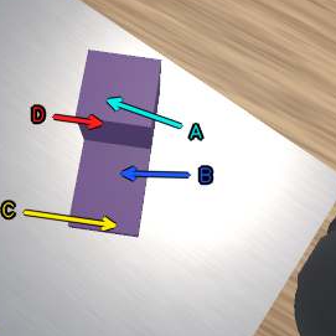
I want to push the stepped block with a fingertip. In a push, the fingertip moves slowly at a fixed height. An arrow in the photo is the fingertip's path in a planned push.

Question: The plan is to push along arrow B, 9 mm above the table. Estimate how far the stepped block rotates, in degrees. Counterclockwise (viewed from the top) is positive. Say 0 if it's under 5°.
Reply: -32
